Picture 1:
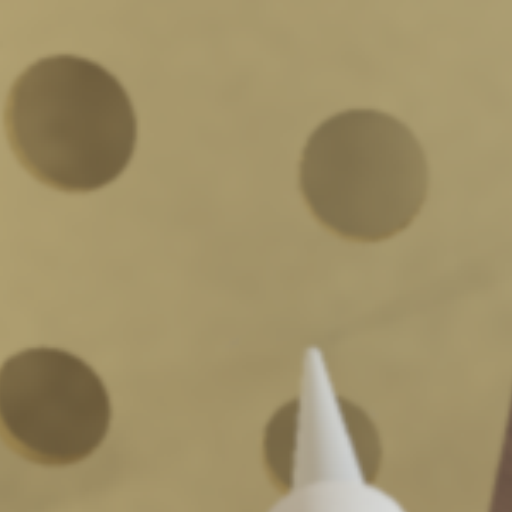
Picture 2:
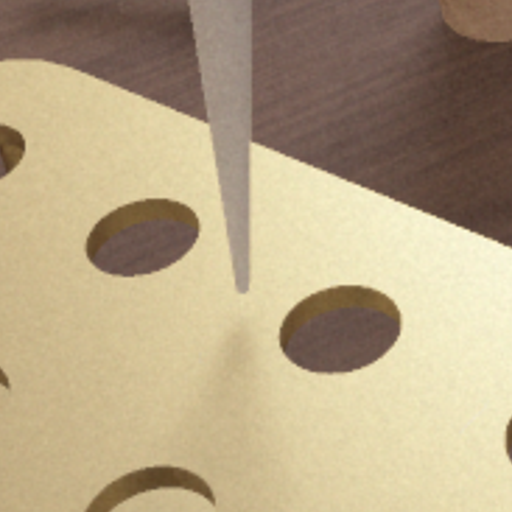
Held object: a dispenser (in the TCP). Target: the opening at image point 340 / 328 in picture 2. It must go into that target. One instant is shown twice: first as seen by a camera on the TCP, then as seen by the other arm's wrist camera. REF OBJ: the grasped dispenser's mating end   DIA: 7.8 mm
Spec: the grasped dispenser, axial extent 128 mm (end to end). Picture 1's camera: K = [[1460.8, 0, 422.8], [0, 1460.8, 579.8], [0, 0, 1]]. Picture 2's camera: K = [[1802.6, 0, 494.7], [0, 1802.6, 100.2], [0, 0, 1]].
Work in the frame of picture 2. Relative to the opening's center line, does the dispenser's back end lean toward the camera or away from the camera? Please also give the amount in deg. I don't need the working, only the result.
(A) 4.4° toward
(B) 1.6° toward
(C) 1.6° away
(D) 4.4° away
C
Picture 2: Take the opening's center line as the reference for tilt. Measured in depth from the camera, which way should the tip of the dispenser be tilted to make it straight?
Away from the camera
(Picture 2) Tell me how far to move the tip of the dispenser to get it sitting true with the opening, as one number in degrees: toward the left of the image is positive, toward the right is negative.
-7.5°
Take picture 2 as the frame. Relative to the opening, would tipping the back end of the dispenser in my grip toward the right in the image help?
No
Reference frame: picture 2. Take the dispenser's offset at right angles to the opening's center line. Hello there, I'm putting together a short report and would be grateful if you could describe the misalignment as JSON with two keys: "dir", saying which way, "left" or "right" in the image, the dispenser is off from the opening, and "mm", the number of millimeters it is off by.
{"dir": "left", "mm": 9.8}
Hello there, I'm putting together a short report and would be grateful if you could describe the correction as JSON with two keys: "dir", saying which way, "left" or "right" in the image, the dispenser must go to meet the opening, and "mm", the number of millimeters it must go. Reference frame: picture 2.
{"dir": "right", "mm": 9.8}
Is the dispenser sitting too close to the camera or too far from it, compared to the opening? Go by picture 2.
Too far
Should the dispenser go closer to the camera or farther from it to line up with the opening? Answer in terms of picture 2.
Closer
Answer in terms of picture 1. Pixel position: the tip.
(311, 354)
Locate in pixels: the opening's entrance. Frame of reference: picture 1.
(321, 452)
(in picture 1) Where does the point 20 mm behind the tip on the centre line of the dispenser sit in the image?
(319, 418)
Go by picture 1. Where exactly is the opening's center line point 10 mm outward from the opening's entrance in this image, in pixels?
(315, 480)
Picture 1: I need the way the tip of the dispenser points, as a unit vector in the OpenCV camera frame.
[-0.10, -0.46, 0.88]
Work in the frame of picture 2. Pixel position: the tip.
(242, 289)
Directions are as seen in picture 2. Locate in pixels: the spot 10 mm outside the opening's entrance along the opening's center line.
(326, 264)
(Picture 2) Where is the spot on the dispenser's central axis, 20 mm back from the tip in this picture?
(232, 150)
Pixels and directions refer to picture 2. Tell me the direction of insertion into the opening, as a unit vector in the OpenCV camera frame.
[0.10, 0.78, 0.61]
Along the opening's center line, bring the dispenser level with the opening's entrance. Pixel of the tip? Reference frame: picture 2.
(247, 305)
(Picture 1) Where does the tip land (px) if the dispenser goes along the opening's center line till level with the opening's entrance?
(313, 348)
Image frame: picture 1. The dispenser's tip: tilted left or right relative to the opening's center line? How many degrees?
7.0° left
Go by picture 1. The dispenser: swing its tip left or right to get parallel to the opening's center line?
right
